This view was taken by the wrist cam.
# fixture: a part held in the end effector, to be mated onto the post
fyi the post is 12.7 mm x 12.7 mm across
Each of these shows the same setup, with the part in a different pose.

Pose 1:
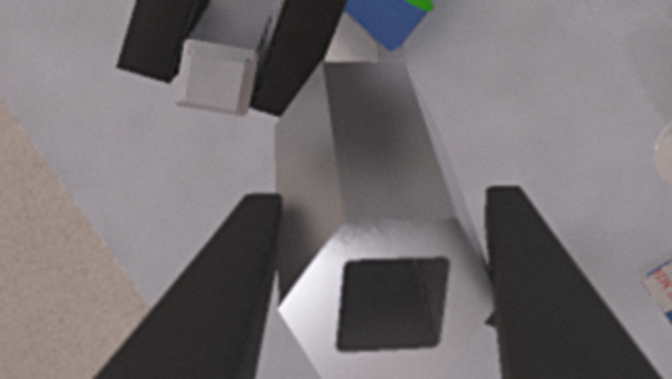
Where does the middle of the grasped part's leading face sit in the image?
(357, 126)
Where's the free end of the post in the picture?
(214, 82)
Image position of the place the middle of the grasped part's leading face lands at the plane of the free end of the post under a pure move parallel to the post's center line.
(360, 100)

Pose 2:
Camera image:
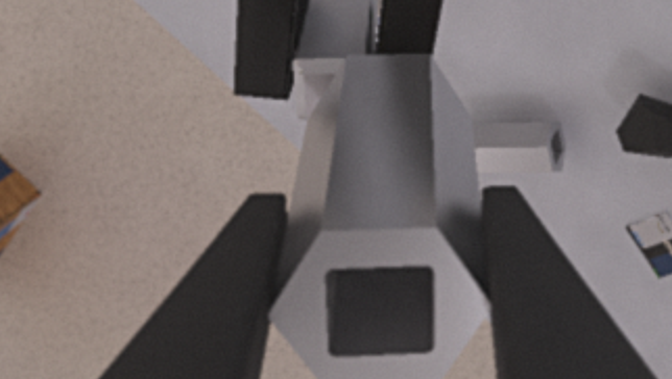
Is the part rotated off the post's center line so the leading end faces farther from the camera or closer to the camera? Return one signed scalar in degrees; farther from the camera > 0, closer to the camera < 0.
7
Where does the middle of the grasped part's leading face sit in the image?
(389, 117)
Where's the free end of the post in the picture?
(331, 95)
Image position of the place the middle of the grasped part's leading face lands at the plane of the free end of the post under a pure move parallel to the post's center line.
(391, 94)

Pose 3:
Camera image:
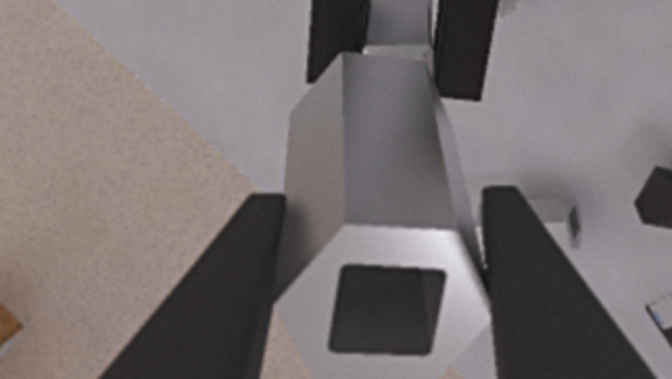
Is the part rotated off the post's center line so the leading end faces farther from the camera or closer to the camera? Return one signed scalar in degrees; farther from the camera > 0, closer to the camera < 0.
0
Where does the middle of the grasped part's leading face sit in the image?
(372, 119)
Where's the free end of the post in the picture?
(398, 80)
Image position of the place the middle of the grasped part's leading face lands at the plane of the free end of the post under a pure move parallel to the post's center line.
(376, 70)

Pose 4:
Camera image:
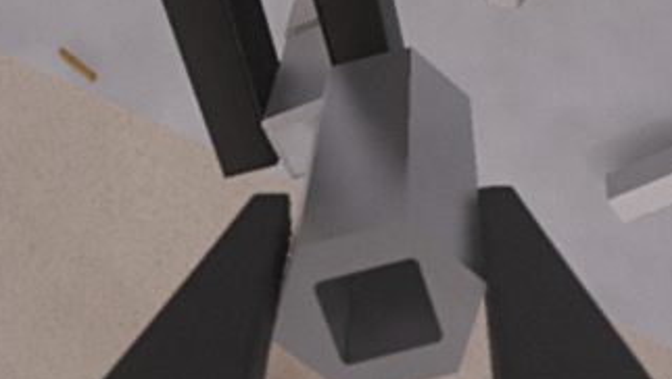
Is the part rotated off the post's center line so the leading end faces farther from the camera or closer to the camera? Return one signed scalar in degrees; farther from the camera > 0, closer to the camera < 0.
0
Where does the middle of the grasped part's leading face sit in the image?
(391, 117)
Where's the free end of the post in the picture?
(309, 144)
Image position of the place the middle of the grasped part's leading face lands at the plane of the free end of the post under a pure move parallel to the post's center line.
(391, 110)

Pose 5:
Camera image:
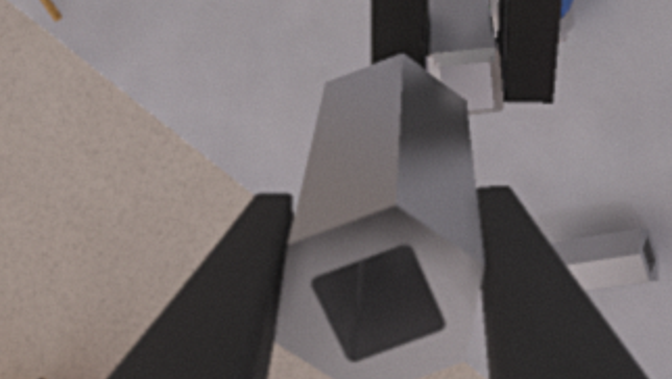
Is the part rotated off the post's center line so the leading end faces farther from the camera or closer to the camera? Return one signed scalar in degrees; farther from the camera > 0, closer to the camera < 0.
0
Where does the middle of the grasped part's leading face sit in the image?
(390, 127)
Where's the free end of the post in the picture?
(466, 87)
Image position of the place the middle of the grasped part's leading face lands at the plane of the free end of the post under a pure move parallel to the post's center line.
(392, 100)

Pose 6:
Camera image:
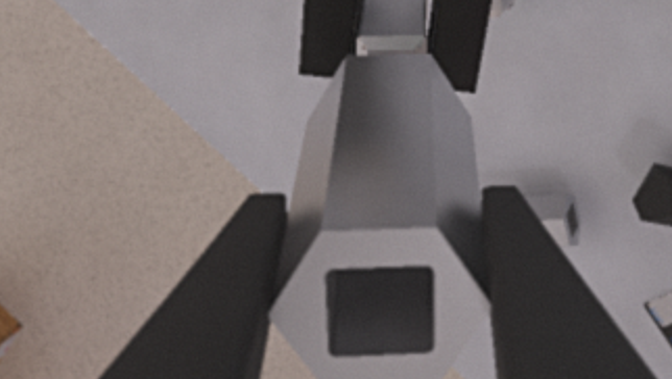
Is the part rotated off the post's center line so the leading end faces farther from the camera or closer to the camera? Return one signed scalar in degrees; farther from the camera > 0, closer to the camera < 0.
0
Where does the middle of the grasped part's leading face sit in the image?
(389, 117)
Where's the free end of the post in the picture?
(392, 71)
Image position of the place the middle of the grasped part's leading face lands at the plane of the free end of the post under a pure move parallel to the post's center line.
(392, 71)

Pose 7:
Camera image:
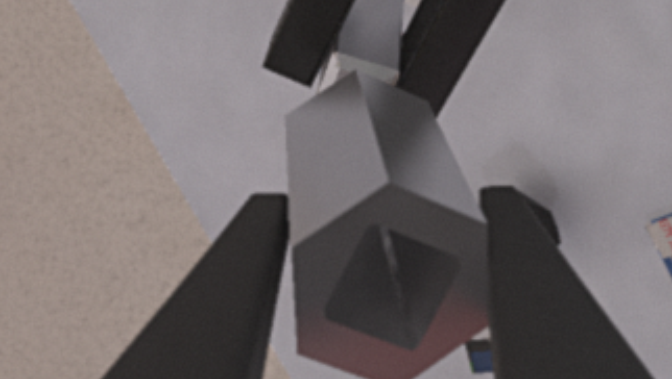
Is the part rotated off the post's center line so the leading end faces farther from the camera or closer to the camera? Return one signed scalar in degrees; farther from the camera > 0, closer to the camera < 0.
15
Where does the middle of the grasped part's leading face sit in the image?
(359, 146)
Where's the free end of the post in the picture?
(355, 95)
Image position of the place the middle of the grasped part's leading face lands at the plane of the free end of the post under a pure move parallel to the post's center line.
(365, 98)

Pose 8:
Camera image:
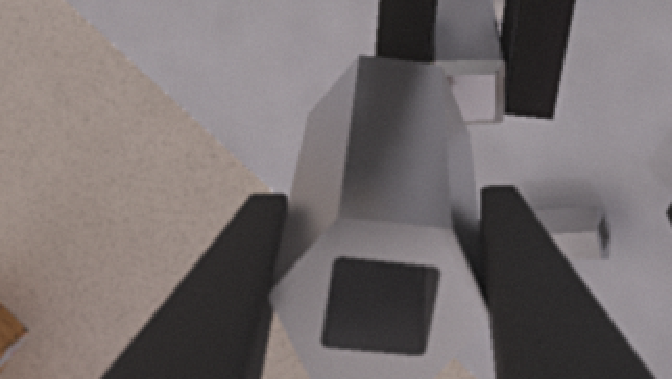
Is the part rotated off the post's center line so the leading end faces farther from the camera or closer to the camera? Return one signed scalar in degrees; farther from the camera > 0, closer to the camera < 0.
2
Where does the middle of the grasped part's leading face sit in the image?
(389, 123)
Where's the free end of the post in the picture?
(469, 98)
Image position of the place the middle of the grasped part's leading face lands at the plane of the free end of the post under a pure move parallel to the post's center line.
(390, 100)
